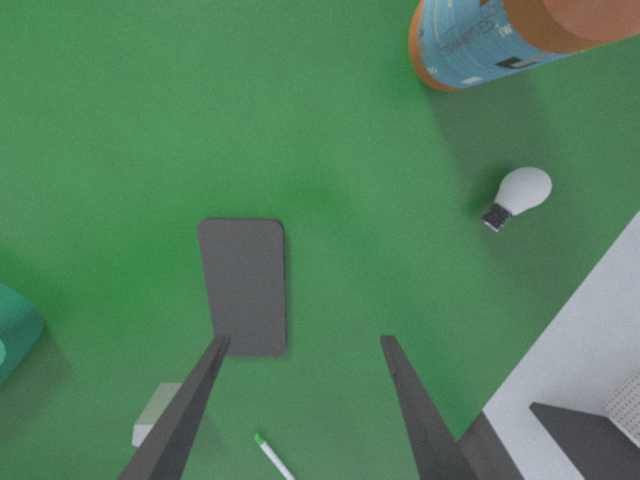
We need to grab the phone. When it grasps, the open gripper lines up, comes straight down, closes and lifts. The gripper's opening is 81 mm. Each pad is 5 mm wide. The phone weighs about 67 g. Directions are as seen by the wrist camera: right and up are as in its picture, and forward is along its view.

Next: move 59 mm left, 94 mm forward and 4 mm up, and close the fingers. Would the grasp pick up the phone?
Yes.
